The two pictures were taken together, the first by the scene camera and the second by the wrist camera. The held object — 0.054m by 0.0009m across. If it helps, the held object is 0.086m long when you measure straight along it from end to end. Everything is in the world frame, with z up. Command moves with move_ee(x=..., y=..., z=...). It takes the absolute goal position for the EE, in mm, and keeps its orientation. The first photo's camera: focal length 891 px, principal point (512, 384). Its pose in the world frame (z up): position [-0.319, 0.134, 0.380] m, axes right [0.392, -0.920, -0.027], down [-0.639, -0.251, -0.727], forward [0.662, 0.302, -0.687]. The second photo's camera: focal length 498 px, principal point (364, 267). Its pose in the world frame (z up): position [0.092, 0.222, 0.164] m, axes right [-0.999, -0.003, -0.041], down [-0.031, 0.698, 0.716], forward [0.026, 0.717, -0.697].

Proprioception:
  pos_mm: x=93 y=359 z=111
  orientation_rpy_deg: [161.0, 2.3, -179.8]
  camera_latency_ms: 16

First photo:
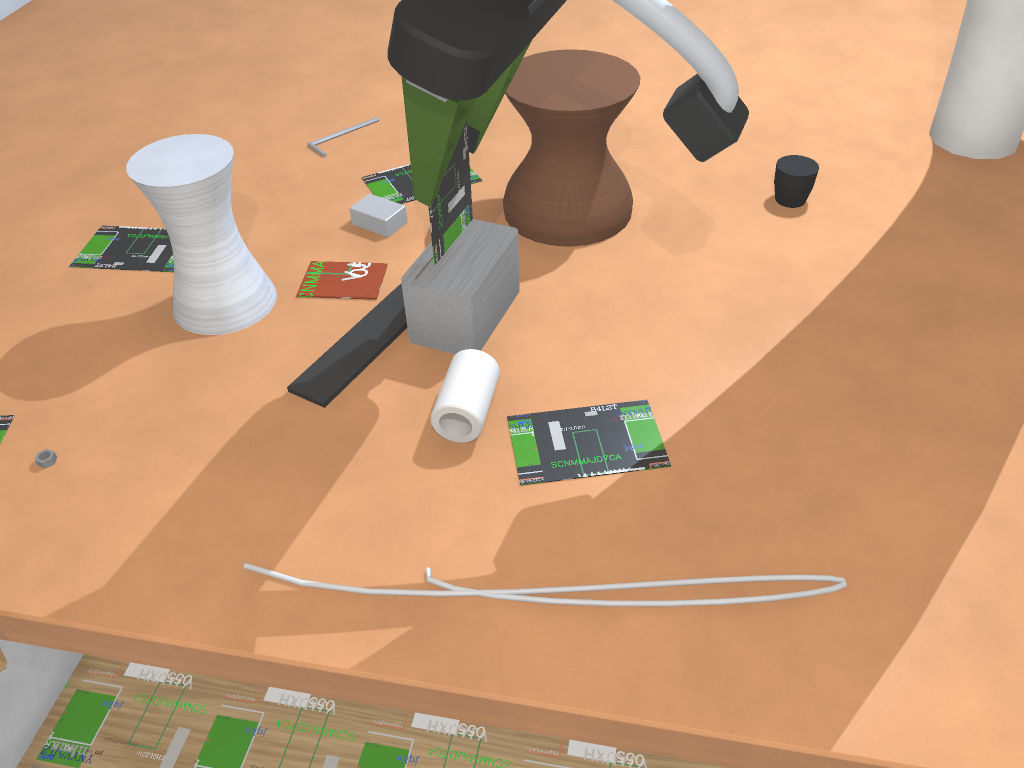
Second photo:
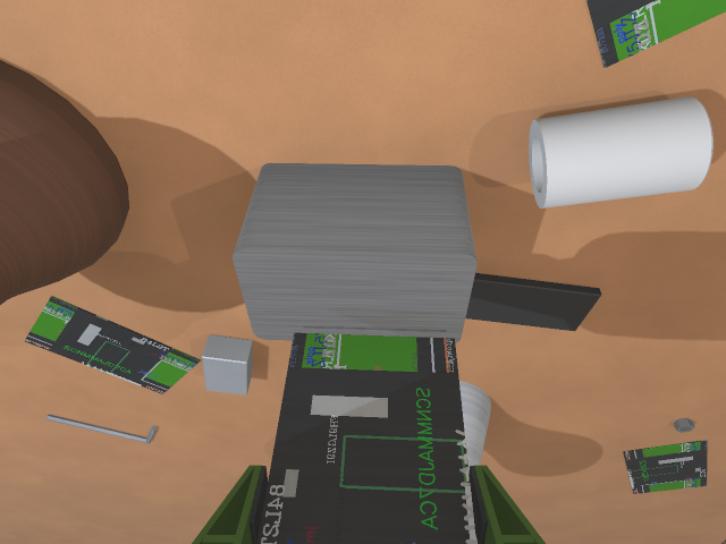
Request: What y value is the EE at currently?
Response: 359 mm
